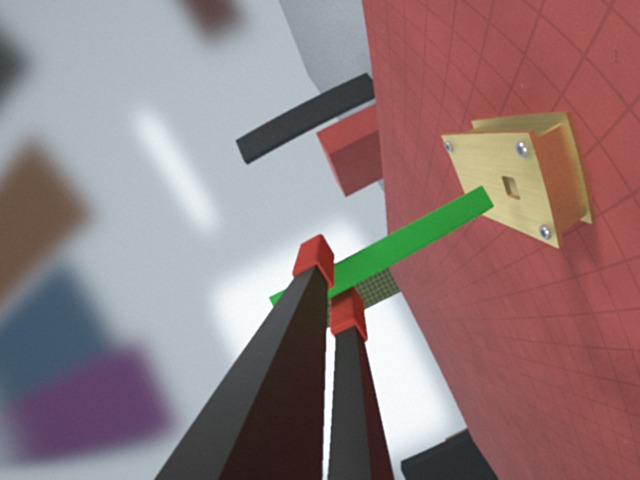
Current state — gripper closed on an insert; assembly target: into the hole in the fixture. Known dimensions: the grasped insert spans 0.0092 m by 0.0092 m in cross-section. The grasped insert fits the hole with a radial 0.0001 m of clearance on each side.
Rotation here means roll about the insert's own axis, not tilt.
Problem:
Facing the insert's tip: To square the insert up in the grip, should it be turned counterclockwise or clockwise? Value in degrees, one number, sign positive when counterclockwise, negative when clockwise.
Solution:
25.0

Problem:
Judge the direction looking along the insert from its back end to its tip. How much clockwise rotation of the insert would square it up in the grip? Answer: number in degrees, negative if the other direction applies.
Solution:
25.0

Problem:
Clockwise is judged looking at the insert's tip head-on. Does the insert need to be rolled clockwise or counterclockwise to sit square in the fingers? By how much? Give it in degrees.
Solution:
25.0 deg counterclockwise
